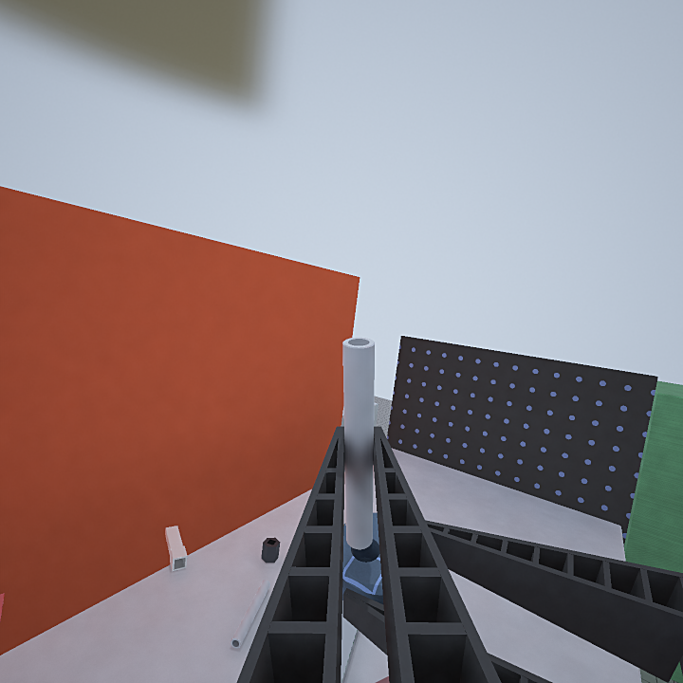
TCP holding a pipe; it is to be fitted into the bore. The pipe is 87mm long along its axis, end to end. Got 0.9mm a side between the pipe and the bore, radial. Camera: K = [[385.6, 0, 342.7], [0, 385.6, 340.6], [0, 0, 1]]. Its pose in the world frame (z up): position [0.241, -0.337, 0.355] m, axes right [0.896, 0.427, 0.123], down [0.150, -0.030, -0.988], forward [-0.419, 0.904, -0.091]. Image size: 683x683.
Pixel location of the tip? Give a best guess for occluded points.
(359, 538)

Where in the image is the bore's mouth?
(365, 549)

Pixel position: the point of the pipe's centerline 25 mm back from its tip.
(359, 489)

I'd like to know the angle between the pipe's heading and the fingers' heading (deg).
92

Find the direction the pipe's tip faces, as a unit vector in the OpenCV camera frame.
[0.02, 0.94, 0.33]

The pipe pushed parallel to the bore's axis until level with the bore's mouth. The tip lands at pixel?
(359, 555)

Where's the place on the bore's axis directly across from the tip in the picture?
(365, 532)

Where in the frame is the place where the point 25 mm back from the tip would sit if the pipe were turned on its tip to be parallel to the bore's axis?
(359, 490)

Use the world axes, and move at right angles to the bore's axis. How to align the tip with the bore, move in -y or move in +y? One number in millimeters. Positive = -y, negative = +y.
-3.9

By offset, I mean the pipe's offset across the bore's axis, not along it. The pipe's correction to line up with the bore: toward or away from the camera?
Away

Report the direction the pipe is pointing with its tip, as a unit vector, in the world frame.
[0.02, 0.28, -0.96]

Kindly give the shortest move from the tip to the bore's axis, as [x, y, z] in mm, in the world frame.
[1.1, 3.9, 1.2]

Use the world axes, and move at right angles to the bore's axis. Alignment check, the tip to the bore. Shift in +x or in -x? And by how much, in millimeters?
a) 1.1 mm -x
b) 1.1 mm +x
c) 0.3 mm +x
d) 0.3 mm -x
b

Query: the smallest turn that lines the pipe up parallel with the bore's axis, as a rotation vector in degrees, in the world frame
[1, 1, 0]

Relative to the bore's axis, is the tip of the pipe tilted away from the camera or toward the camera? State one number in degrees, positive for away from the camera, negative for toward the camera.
-2

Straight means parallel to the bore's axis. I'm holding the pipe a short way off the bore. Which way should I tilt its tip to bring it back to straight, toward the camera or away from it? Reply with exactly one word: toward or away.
away
